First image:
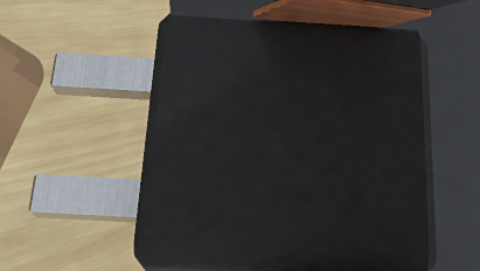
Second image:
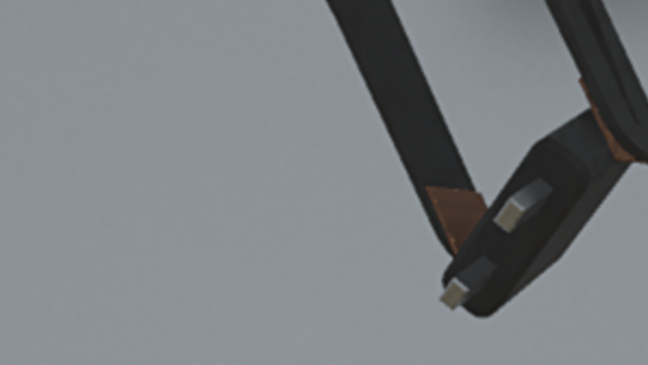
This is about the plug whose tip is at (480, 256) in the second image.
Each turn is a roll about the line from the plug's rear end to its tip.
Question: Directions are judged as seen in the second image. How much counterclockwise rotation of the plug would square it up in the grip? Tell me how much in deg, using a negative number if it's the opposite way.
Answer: -18.8

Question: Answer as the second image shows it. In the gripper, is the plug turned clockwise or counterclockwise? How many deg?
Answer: counterclockwise, 18.8 deg

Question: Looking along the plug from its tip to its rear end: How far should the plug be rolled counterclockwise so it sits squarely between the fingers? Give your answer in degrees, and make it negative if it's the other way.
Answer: -18.8

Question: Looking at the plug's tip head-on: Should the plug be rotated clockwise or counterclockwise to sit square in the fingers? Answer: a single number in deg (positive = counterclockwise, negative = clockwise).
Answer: -18.8
